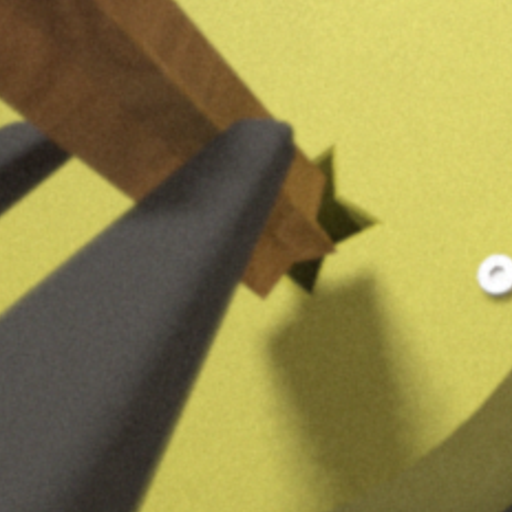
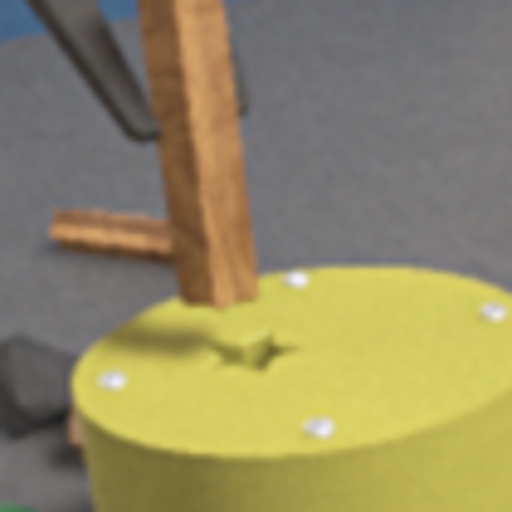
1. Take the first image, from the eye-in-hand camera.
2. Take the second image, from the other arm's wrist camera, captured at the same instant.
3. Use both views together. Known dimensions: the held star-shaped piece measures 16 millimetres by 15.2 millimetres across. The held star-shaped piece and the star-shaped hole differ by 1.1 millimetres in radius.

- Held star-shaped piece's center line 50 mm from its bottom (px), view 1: (98, 65)
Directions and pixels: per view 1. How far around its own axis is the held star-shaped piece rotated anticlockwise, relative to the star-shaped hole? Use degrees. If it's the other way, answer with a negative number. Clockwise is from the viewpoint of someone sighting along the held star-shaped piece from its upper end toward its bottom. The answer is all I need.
-18
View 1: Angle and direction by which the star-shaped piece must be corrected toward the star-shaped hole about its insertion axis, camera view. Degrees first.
18° counterclockwise
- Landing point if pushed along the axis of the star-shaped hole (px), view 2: (228, 349)
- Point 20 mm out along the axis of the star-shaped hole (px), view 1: (242, 171)
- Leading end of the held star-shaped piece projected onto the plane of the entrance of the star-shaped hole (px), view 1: (304, 257)
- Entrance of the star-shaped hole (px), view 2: (249, 352)
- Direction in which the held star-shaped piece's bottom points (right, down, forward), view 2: [0.12, 0.93, 0.36]
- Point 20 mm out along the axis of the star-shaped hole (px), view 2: (236, 257)
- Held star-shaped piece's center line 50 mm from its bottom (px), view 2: (188, 55)
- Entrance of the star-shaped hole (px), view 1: (294, 223)
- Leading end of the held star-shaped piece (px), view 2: (221, 301)
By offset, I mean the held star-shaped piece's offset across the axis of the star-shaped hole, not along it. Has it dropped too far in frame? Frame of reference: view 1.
Yes
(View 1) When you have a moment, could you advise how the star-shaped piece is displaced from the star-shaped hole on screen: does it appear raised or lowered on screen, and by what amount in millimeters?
Lowered, 4.6 mm
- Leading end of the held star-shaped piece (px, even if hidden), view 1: (279, 234)
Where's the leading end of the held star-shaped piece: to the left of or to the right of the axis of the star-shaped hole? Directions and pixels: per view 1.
Right
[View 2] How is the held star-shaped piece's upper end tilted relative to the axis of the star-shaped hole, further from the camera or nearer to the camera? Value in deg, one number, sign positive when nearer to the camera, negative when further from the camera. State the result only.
0
